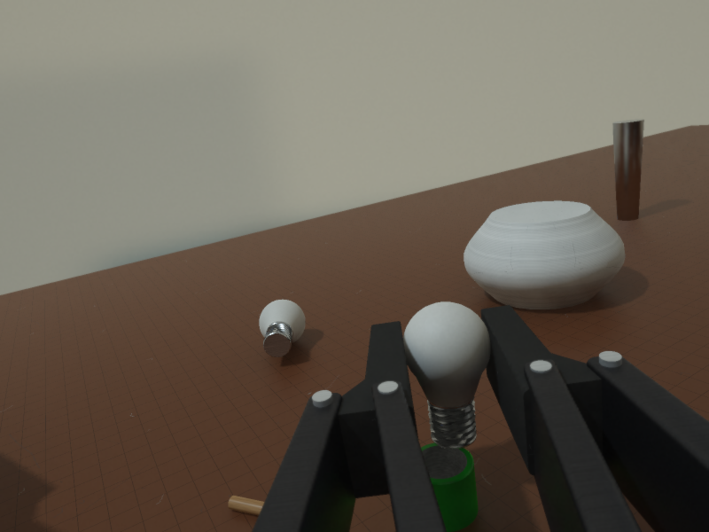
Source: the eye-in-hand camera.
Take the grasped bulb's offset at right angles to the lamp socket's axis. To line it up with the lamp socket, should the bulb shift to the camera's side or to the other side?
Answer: the camera's side
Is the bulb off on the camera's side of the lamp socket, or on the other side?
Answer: the other side
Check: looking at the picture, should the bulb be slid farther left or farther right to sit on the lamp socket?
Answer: Farther left
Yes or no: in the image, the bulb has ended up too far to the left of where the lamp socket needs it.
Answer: No
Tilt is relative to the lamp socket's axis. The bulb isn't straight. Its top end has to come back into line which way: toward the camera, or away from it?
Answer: toward
